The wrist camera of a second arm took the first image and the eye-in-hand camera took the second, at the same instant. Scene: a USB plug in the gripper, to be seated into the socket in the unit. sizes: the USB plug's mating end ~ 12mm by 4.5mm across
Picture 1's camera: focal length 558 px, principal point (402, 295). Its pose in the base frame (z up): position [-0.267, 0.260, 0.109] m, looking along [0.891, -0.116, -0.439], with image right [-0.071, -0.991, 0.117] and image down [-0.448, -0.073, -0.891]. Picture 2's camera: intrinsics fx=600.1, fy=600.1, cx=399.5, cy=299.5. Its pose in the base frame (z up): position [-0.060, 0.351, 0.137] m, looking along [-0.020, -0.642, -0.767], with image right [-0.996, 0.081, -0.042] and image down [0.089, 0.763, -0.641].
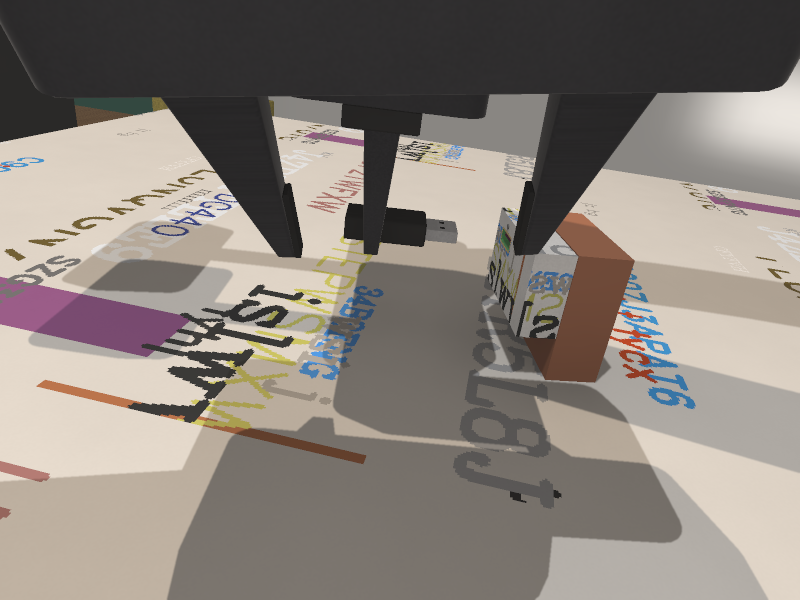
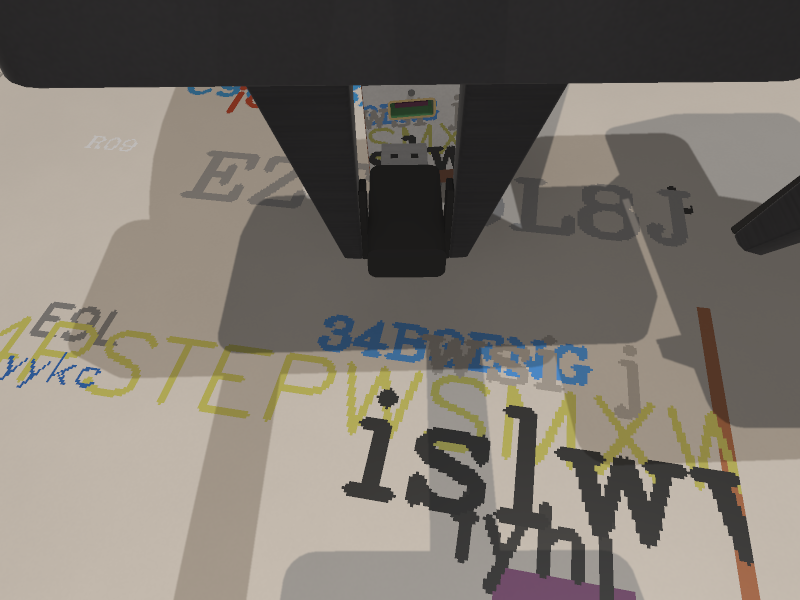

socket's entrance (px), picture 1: (505, 239)
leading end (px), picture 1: (455, 232)
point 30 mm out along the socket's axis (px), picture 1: (427, 233)
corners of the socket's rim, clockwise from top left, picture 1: (503, 228), (511, 239), (508, 251), (500, 239)
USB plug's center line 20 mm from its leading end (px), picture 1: (403, 226)
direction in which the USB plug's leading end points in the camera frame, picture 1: [0.99, 0.10, 0.05]
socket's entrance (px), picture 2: (411, 108)
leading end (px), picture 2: (403, 149)
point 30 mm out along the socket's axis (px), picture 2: (422, 174)
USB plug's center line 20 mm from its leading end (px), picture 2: (405, 199)
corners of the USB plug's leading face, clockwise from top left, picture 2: (381, 143), (426, 142), (426, 156), (381, 157)
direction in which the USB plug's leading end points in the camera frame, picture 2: [-0.01, -0.77, 0.64]
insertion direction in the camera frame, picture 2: [-0.08, -0.76, 0.64]
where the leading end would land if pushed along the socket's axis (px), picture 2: (398, 110)
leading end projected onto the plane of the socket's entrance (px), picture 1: (503, 236)
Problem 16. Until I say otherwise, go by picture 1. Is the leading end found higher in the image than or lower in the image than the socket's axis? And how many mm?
1.1 mm higher
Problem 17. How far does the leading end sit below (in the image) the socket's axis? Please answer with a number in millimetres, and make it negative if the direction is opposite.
-1.1
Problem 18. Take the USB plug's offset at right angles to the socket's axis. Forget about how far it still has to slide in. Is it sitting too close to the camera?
No
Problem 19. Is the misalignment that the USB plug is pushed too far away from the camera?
Yes
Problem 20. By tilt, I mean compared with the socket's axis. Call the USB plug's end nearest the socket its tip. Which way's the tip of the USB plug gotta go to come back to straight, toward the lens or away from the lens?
Away
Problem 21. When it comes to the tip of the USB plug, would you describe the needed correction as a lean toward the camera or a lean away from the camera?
Away
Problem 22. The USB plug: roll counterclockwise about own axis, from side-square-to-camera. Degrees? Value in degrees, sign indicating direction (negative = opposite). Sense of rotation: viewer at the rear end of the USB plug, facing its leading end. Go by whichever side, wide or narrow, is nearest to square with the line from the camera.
-21
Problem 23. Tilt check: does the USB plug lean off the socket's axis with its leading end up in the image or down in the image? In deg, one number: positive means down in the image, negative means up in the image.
1
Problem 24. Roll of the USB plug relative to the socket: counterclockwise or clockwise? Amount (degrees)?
2 degrees clockwise
